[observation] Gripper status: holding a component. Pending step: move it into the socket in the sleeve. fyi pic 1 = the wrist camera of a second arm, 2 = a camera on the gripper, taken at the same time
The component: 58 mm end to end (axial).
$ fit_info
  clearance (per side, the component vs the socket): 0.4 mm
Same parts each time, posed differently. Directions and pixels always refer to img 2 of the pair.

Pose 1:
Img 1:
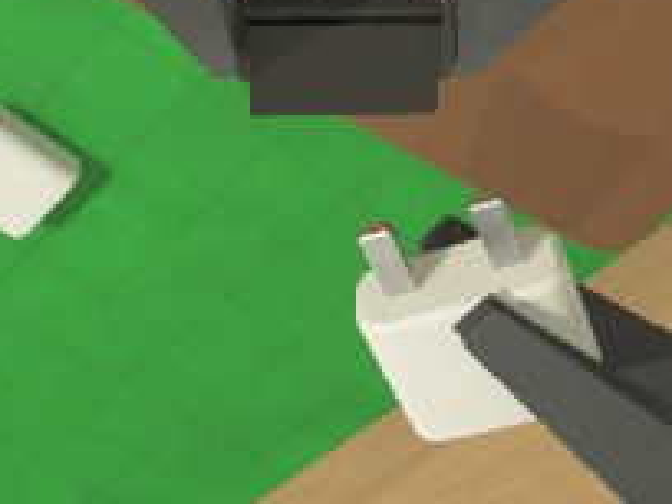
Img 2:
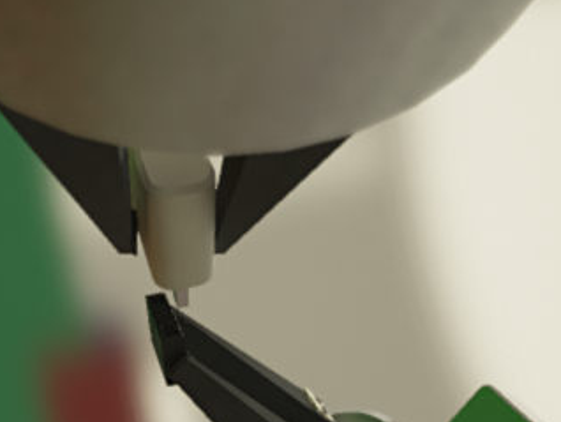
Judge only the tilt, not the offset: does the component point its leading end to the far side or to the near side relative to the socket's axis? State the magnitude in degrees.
21° to the far side
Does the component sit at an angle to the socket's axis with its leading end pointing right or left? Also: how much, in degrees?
2° left
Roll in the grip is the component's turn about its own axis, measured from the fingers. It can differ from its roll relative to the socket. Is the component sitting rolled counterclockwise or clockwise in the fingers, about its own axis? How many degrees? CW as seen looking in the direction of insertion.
13° counterclockwise

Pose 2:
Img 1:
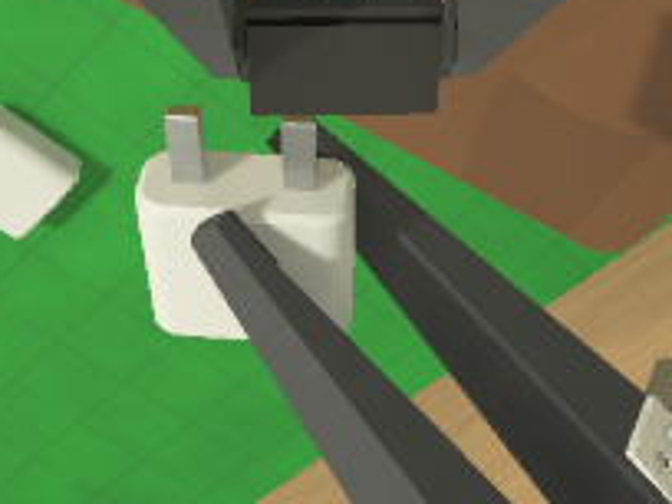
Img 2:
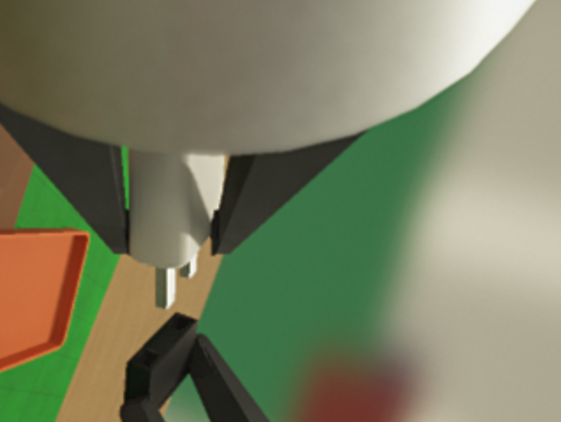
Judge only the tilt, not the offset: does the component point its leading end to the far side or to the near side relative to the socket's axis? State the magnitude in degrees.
2° to the near side
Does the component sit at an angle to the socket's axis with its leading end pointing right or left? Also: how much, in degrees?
5° right
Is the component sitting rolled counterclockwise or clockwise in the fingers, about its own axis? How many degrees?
22° clockwise
